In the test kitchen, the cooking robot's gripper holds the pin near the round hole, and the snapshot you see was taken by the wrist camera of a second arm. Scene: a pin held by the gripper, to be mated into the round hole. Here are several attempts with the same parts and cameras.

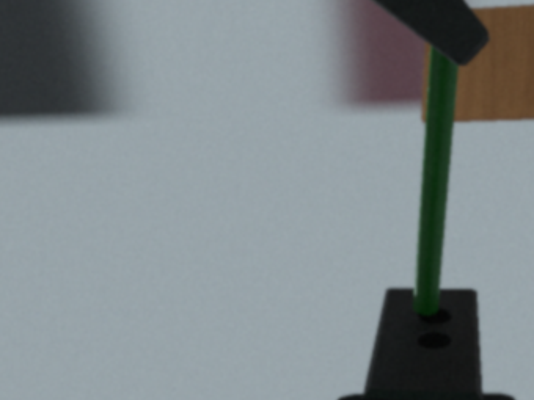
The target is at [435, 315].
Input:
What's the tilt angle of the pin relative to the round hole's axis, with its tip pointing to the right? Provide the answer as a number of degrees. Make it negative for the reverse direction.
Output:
-4.0
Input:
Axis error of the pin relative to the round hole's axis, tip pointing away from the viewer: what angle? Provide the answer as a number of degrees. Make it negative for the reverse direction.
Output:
0.2
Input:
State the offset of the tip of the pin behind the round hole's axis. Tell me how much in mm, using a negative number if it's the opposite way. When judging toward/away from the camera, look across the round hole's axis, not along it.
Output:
1
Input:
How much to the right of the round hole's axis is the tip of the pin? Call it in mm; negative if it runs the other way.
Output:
-2
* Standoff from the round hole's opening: 1 mm

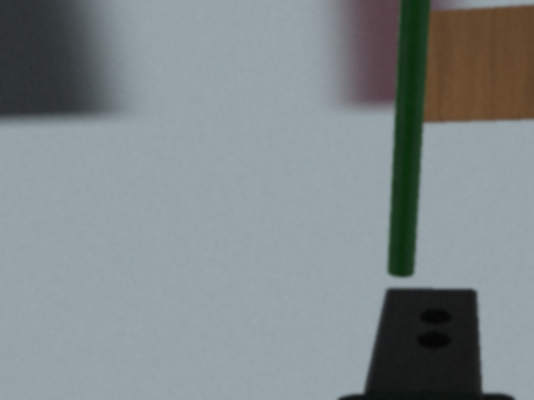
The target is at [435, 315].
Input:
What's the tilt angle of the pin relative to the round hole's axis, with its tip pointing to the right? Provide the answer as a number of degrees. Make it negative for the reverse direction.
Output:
-3.8
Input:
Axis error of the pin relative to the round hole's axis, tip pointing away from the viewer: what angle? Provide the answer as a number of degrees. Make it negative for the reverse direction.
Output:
-11.7
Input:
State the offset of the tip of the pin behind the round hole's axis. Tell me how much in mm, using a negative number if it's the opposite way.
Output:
-8
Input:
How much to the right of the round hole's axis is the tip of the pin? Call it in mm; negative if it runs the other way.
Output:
-6
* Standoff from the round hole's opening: 12 mm

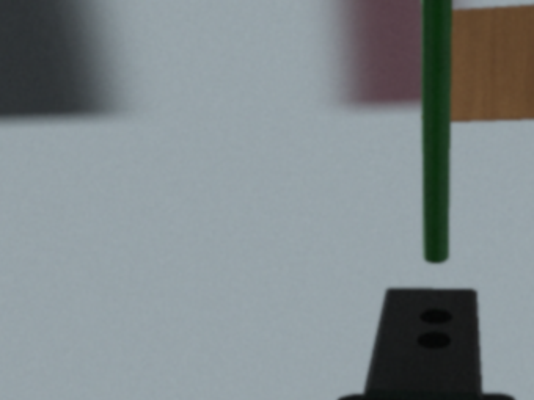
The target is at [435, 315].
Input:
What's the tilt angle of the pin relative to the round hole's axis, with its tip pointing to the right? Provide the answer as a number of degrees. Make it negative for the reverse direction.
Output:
0.0
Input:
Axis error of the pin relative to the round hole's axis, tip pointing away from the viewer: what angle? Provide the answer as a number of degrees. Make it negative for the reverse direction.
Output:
0.0
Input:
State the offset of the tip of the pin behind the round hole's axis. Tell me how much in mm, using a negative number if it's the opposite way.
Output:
0
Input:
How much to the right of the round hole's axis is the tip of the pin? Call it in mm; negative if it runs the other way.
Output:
0
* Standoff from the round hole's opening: 12 mm

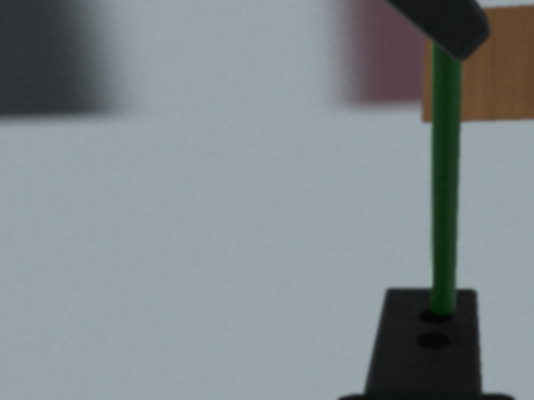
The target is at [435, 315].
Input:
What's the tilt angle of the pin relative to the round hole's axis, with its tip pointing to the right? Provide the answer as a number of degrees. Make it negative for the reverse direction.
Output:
-0.4
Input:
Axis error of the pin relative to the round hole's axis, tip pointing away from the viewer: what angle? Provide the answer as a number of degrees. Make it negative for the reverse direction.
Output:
2.6
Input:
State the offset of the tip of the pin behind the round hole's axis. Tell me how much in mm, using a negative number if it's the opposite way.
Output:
0
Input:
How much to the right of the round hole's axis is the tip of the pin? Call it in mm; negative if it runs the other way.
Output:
1
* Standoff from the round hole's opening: 1 mm

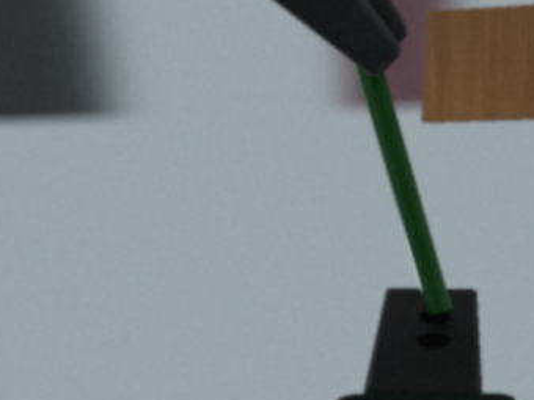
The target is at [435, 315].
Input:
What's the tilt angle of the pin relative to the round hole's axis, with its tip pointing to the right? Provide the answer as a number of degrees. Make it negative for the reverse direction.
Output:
16.4
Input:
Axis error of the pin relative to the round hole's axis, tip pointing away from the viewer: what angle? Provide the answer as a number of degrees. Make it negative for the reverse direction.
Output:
-22.1
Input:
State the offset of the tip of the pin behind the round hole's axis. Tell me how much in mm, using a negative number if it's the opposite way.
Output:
-1
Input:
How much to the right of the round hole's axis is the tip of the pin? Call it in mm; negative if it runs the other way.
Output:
1
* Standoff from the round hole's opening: 1 mm

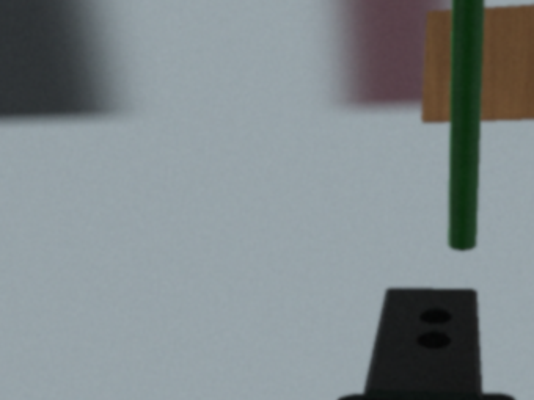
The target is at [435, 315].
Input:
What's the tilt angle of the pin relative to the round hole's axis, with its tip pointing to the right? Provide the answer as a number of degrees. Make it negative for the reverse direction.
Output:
-0.2
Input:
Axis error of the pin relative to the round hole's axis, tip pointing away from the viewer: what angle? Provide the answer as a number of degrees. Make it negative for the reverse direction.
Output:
-4.1
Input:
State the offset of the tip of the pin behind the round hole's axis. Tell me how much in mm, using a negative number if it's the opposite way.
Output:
-9
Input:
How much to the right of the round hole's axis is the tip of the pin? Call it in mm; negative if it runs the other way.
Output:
5
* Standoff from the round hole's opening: 18 mm

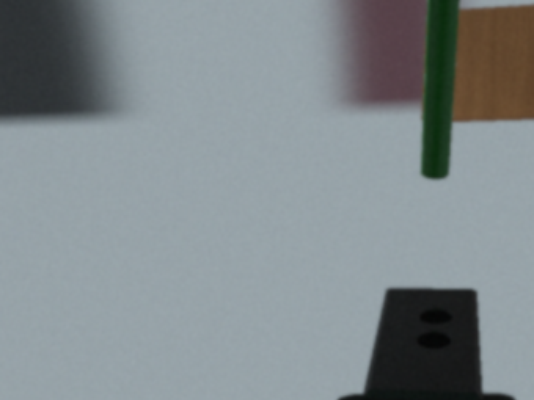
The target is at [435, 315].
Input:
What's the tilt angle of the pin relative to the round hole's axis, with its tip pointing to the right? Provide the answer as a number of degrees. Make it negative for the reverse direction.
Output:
-2.6
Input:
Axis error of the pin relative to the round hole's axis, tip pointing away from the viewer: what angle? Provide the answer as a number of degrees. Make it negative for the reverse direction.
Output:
1.6
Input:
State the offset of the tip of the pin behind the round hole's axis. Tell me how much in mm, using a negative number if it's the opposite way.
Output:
-4
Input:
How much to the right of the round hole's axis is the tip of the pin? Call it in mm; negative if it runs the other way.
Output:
0
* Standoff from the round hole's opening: 28 mm

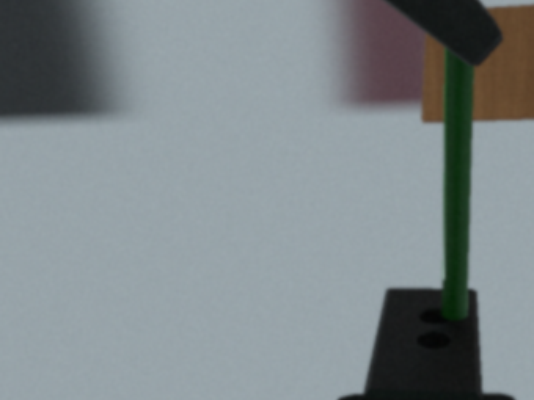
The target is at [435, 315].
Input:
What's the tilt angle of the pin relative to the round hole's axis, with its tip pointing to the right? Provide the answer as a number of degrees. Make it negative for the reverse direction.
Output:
0.0
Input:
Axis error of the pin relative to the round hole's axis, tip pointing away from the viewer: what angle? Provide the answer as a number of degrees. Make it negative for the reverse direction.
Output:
0.0
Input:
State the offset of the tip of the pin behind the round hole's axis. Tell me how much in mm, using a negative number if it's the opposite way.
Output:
0
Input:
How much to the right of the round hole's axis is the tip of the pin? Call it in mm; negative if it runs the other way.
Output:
4
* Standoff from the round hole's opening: 0 mm
